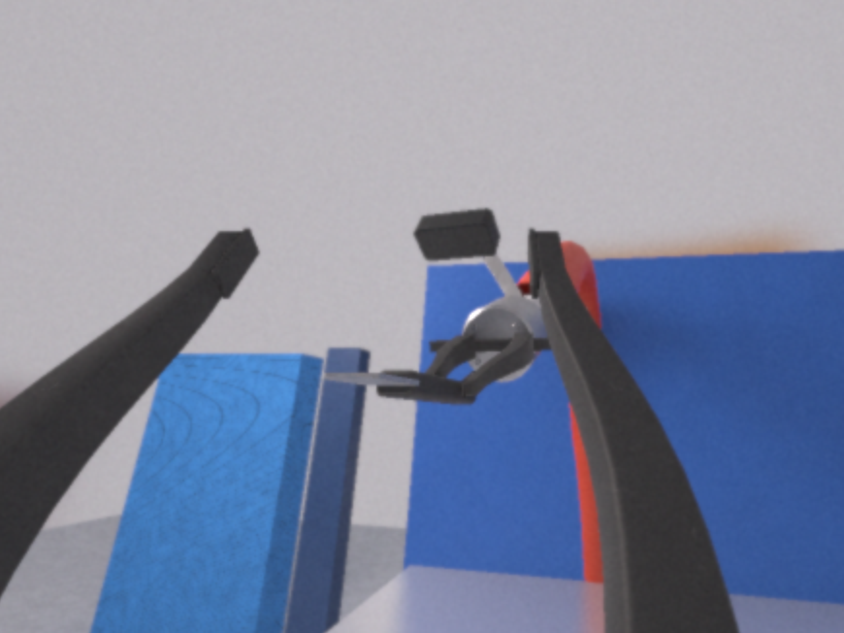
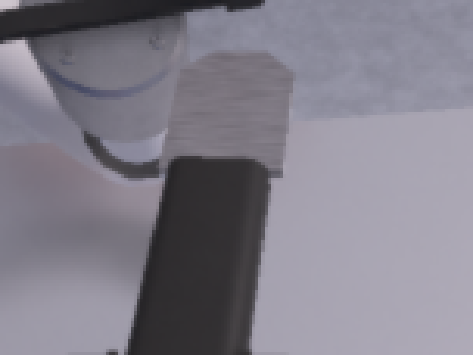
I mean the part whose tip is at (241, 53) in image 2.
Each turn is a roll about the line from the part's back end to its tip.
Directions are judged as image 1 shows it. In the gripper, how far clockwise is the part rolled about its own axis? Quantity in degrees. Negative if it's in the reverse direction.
0
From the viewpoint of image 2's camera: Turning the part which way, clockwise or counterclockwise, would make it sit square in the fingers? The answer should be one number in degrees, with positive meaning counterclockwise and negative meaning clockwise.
0
